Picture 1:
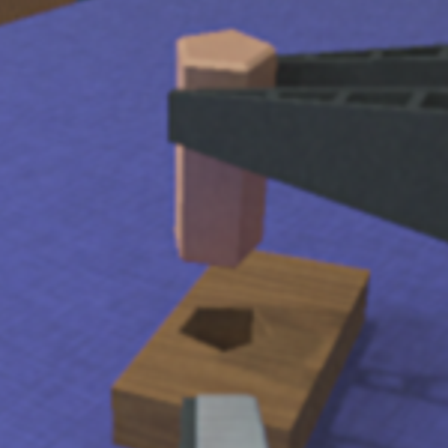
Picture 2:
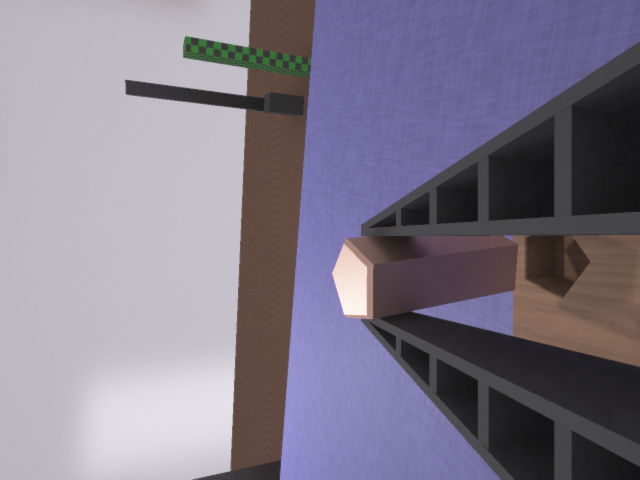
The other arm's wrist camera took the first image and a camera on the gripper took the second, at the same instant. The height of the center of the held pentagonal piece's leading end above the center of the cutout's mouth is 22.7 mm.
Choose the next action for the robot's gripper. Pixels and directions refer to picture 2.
Swing the held pentagonal piece's tail end 5.3° up in the image and 2.1° farther from the camera, pivoting on its tip. Roll it 27.0° clockwise, as seen from its tail end. Shift the held pentagonal piece 3 mm closer to the camera. Then guide it straight in.
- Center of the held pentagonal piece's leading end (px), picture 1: (215, 247)
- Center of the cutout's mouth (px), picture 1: (225, 325)
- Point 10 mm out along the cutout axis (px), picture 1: (226, 293)
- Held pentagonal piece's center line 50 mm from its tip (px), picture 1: (223, 59)
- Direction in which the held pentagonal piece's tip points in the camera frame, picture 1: [0.01, 0.80, 0.60]
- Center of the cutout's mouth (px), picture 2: (551, 259)
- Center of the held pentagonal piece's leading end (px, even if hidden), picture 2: (493, 260)
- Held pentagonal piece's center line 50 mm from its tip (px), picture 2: (359, 281)
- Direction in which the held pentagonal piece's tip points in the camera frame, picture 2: [0.91, -0.09, 0.41]
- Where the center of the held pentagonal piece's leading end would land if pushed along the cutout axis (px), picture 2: (543, 259)
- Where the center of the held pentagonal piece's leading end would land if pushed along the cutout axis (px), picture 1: (213, 323)
